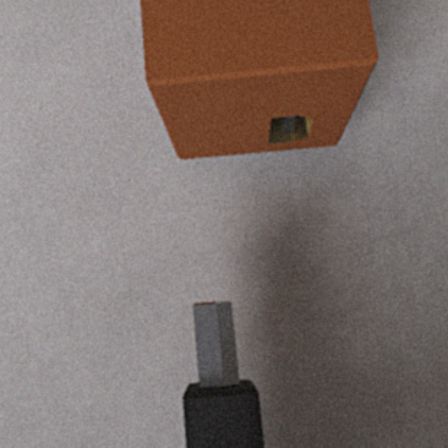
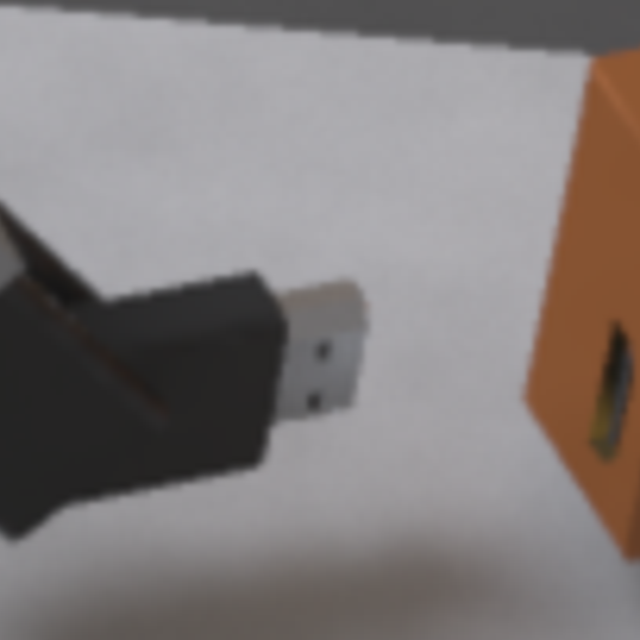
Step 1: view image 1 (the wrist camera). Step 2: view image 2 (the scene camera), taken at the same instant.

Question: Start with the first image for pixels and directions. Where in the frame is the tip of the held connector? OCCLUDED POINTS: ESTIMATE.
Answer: x=212, y=303
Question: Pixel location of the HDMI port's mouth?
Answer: x=290, y=129
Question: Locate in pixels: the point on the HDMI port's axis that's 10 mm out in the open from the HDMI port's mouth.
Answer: x=300, y=208
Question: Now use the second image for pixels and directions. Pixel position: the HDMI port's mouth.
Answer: x=613, y=397
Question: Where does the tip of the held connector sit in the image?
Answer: x=352, y=351
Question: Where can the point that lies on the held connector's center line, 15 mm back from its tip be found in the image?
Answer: x=199, y=381
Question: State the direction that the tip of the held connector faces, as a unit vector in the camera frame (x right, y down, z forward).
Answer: [0.95, -0.21, 0.24]
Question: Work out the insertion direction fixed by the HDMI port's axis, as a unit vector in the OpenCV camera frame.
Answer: [0.95, -0.21, 0.24]
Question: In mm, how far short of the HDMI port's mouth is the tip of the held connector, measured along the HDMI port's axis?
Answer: 20.4 mm
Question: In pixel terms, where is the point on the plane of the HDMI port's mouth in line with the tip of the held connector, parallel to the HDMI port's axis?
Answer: x=558, y=311
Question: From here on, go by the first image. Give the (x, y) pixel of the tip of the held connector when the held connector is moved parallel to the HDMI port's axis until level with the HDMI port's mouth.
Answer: x=197, y=137
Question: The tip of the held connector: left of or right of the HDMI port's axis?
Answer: Left
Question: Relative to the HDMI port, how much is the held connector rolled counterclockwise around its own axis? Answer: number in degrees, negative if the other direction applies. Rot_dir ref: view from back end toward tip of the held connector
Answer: -2.3
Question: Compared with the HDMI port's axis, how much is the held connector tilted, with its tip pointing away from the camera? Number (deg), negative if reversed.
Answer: 0.0
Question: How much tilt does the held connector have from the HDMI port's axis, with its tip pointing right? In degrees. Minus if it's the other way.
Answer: 0.0
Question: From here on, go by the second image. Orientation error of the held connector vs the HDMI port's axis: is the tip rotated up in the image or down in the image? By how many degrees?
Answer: 0.0 degrees
